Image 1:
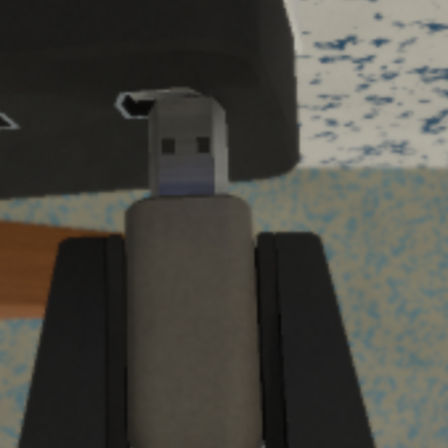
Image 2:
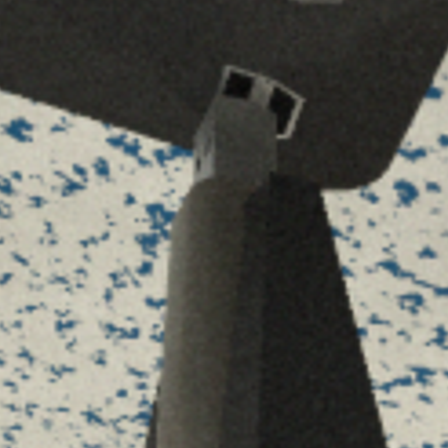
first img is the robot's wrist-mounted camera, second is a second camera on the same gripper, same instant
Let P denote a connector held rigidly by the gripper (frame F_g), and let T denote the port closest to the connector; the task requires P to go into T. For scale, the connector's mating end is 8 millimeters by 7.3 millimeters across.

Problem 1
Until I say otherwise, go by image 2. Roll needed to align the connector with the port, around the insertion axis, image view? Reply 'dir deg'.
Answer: ccw 7
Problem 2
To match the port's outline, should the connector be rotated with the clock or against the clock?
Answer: against
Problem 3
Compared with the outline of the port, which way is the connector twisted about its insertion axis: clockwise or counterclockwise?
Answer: It's twisted clockwise.
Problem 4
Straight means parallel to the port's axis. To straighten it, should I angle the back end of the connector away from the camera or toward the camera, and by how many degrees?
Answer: Toward the camera, 2 degrees
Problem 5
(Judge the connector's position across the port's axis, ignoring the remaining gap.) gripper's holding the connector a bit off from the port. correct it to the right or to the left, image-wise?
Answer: to the right
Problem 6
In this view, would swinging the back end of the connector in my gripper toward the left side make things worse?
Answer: No
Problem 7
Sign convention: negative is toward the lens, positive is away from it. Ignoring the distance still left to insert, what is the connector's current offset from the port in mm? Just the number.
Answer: 2.2
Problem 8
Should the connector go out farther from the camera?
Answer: No
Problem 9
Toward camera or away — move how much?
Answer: 2.2 mm toward the camera.
